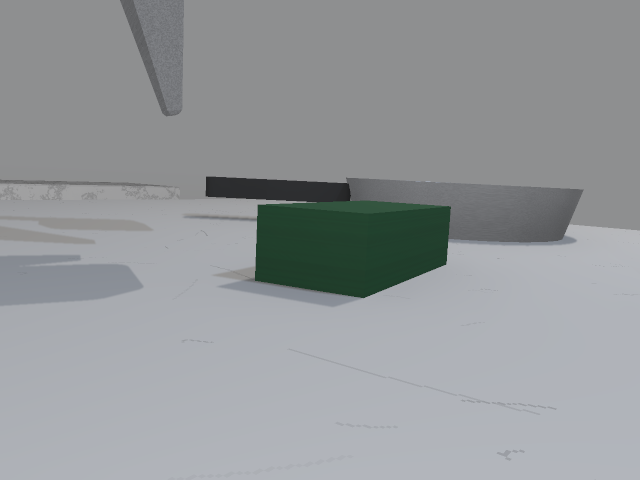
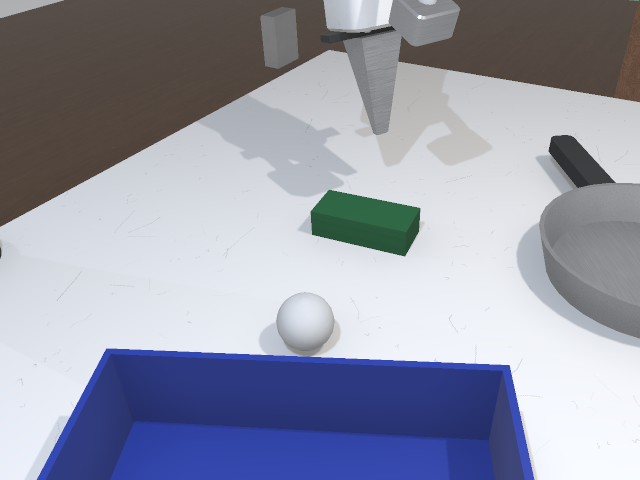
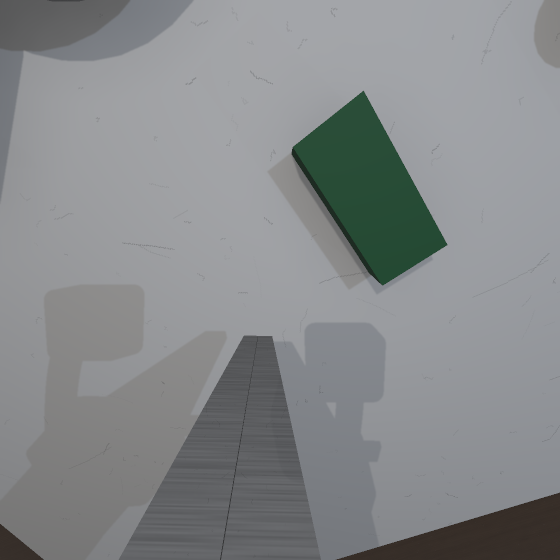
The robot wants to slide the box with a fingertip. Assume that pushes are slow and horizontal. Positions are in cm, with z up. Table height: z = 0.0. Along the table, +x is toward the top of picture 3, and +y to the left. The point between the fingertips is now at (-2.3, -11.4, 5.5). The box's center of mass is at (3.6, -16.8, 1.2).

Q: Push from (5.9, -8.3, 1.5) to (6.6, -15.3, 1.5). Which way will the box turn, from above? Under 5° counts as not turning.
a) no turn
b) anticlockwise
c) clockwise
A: c
